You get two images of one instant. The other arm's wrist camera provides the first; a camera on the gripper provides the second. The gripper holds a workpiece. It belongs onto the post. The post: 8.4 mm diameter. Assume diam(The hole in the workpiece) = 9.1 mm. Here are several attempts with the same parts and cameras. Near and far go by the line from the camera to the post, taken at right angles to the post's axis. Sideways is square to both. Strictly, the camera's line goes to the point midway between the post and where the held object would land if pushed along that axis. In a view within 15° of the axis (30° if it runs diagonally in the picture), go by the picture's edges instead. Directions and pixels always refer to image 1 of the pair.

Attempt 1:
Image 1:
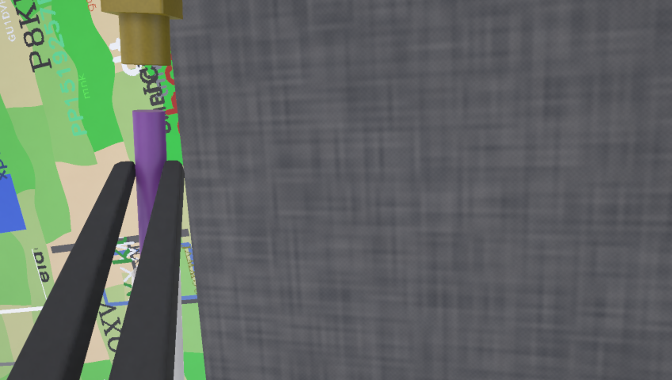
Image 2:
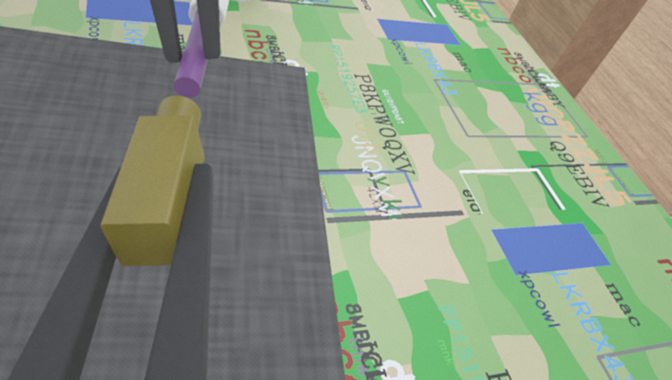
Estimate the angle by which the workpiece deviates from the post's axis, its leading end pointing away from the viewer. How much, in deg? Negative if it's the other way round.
0
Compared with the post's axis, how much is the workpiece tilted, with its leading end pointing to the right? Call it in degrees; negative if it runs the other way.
0
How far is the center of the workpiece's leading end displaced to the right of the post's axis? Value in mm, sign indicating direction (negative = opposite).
0
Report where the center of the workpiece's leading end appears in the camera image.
(146, 64)
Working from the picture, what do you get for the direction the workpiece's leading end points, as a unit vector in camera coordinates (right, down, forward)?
[-0.03, 0.97, 0.23]
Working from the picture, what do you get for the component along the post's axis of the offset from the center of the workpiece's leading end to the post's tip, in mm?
12

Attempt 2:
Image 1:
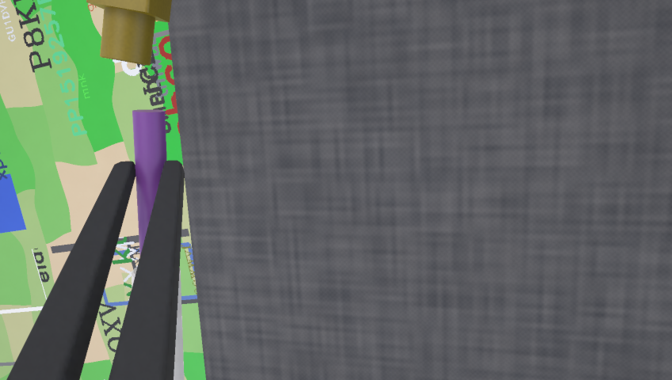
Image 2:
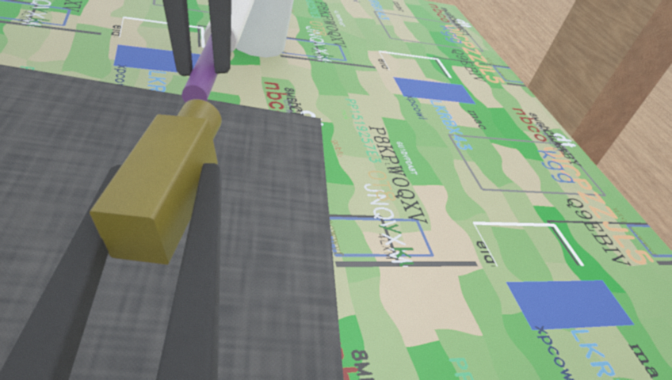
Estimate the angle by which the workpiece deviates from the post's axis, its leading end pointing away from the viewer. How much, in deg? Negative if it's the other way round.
-1
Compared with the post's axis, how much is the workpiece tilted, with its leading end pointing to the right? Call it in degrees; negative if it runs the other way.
-8
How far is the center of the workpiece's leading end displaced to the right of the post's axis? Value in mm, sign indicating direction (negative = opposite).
-5
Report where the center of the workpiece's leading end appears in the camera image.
(125, 61)
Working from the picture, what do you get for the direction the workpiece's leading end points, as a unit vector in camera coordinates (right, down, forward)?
[-0.17, 0.97, 0.17]
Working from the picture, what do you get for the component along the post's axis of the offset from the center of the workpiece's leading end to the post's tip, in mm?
13

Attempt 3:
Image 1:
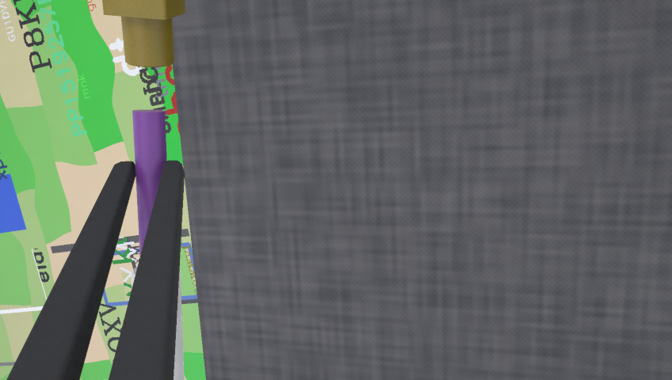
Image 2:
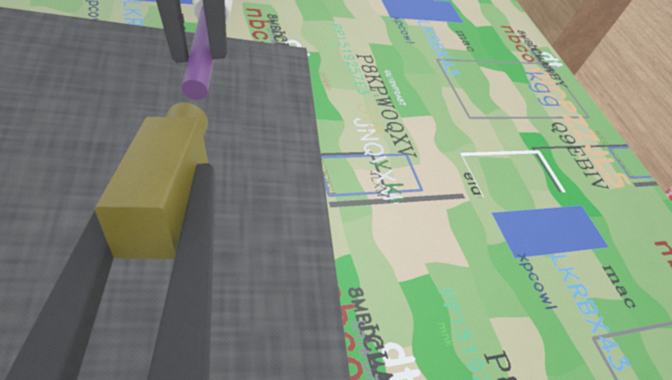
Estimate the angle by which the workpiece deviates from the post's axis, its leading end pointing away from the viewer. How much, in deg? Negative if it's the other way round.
11
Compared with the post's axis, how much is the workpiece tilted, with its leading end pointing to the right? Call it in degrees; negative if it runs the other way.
2
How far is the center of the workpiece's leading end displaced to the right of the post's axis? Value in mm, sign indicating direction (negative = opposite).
1
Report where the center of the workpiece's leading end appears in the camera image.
(150, 62)
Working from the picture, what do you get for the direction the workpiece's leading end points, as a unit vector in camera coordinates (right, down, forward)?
[-0.07, 0.91, 0.41]
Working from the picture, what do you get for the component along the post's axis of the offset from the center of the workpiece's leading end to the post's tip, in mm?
13

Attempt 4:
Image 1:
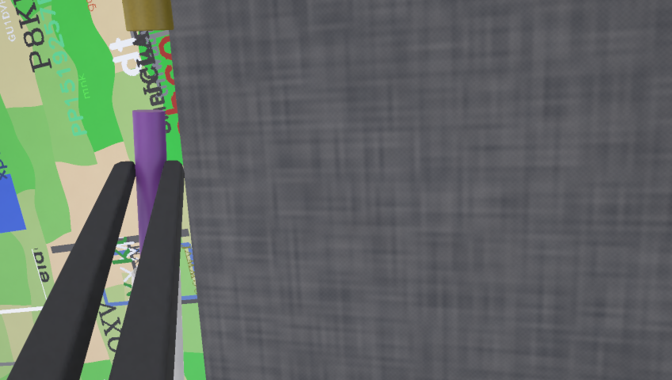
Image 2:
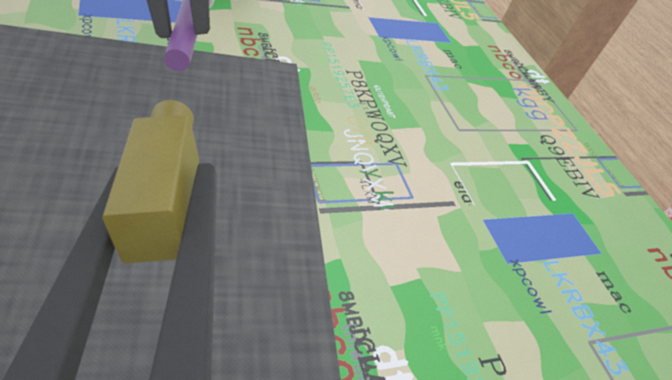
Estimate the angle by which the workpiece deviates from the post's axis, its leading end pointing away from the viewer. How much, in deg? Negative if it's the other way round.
3
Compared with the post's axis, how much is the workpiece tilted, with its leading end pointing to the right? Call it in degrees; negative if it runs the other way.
5
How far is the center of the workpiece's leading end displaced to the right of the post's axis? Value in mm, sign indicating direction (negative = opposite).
1
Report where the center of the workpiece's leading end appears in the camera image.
(150, 30)
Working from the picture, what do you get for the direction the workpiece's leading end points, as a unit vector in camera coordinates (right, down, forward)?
[0.03, 0.95, 0.30]
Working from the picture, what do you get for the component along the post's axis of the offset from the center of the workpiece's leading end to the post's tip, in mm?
21
